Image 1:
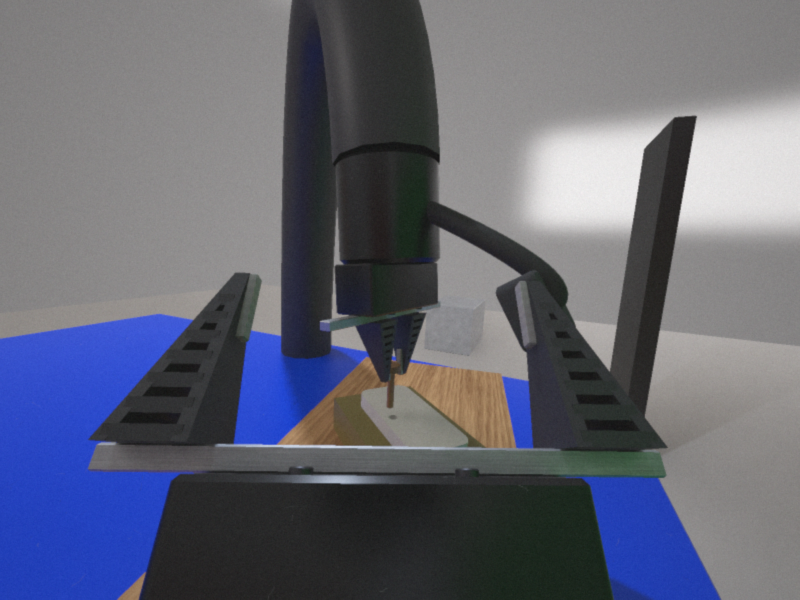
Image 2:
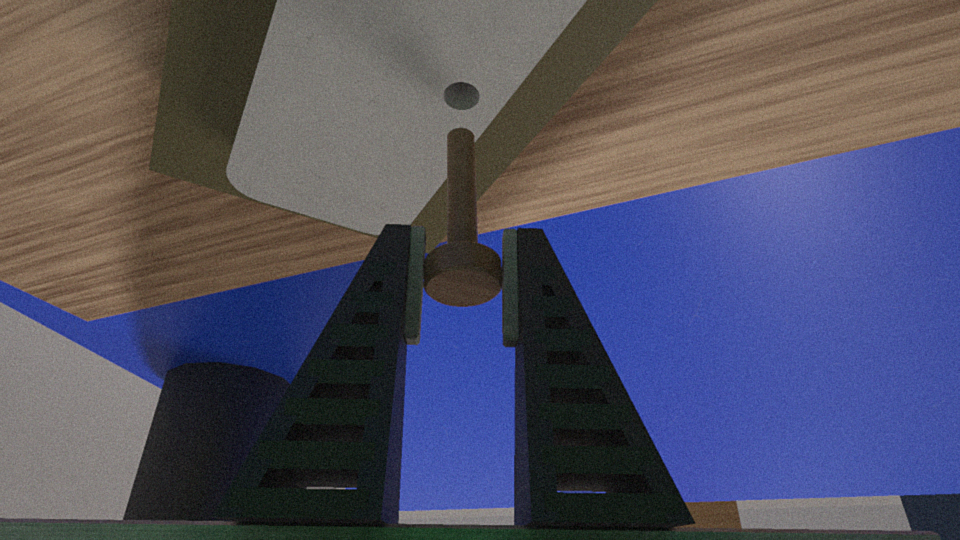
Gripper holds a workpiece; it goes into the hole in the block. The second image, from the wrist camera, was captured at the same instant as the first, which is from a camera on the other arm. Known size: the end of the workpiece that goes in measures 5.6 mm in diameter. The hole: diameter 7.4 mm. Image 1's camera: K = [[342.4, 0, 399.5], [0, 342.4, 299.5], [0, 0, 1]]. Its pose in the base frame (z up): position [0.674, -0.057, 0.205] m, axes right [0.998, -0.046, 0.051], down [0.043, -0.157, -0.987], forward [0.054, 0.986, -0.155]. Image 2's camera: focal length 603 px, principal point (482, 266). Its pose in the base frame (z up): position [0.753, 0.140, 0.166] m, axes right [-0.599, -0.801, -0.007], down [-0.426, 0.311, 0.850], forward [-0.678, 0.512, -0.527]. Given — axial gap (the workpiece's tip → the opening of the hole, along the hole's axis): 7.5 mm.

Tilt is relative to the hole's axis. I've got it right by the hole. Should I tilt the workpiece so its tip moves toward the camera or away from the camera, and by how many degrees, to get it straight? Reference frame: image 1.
Tip toward the camera, 2°

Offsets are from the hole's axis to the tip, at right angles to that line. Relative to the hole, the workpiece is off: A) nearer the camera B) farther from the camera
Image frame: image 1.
B

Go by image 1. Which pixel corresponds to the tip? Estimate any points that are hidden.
(390, 406)

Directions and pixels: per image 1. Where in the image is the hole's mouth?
(393, 417)

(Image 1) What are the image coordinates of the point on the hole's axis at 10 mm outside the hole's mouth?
(393, 405)

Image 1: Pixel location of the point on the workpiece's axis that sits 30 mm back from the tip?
(391, 371)

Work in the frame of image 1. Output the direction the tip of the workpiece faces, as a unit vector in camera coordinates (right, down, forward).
[-0.04, 0.98, 0.20]

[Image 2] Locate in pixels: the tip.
(460, 136)

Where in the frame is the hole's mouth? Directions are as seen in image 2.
(461, 96)

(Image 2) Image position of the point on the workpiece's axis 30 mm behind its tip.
(462, 260)

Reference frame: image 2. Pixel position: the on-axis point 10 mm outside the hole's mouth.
(460, 132)

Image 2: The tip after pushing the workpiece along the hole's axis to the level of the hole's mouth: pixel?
(461, 109)

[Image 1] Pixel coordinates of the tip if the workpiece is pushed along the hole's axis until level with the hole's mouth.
(389, 415)
